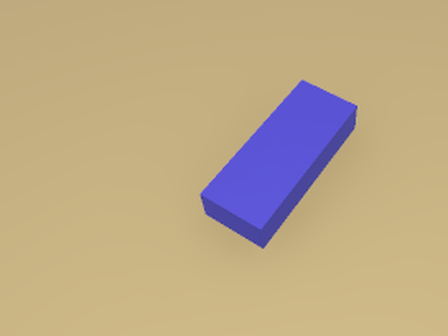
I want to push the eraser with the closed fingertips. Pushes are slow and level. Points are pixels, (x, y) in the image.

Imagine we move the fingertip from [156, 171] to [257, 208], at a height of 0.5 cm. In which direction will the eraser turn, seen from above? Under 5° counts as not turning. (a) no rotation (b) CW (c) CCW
c

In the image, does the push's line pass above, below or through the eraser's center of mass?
Below it

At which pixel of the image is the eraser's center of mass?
[284, 158]

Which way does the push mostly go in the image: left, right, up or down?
right
